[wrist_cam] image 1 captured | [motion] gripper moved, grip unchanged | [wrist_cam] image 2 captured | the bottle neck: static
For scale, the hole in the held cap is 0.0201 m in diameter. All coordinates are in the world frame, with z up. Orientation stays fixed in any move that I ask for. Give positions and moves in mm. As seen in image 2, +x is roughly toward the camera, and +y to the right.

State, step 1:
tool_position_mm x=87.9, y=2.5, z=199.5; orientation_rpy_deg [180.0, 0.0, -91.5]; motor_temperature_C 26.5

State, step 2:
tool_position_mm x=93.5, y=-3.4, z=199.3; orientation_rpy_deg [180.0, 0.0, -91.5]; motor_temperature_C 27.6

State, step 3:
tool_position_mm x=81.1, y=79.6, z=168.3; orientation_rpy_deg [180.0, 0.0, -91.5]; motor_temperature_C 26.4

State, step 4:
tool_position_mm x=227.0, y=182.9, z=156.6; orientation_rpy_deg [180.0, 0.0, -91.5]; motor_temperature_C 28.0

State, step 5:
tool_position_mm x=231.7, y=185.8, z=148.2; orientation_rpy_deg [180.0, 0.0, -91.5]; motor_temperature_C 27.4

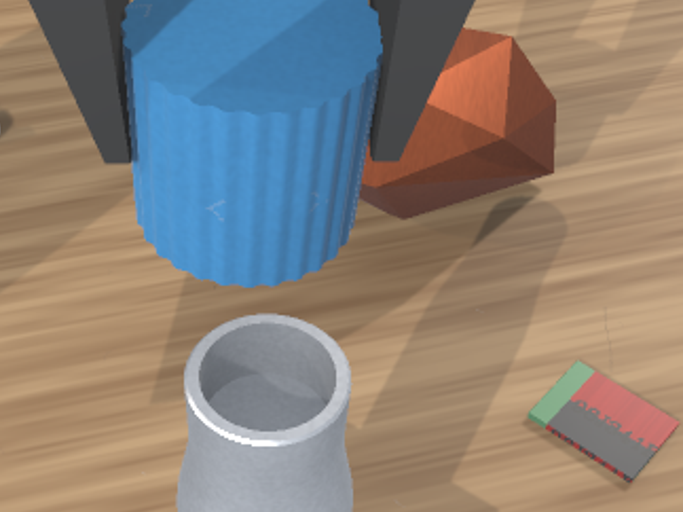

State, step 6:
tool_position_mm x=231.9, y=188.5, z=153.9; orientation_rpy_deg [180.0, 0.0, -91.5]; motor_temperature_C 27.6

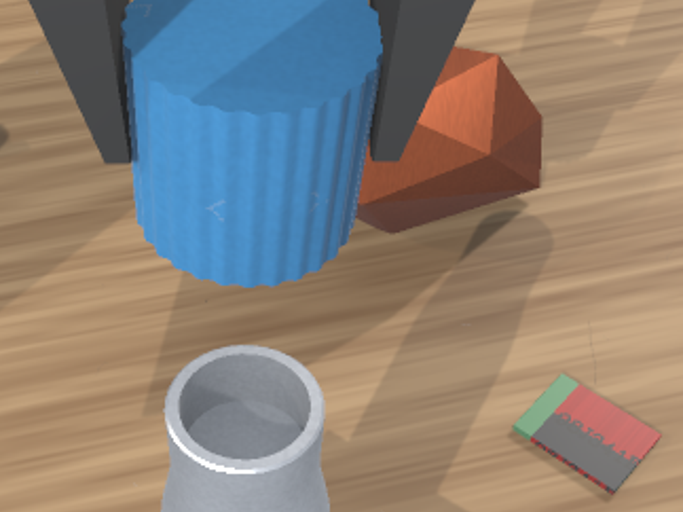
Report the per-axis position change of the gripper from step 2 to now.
x=138.4, y=191.9, z=-45.4
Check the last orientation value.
[180.0, 0.0, -91.5]
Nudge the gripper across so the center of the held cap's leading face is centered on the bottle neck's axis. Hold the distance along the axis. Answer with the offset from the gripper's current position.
x=10.6, y=-0.6, z=0.0
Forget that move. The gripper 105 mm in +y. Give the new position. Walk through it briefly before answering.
Now at x=231.9, y=188.5, z=153.9
Move by x=0.0, y=105.0, z=0.0
x: 231.9 + 0.0 = 231.9
y: 188.5 + 105.0 = 293.5
z: 153.9 + 0.0 = 153.9
Final answer: x=231.9, y=293.5, z=153.9
